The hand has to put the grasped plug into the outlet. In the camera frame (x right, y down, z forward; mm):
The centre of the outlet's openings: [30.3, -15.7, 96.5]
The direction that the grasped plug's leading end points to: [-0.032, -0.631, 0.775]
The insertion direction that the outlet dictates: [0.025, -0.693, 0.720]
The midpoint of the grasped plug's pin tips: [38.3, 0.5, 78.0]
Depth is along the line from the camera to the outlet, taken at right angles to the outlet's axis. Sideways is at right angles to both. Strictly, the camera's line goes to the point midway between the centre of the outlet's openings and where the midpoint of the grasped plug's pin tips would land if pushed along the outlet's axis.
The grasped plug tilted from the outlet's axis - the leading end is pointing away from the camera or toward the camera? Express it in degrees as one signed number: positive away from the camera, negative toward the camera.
+2
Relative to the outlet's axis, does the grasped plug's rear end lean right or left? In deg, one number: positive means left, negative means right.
-5
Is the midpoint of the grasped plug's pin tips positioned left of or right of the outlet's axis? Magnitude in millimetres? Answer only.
Right, 8.0 mm
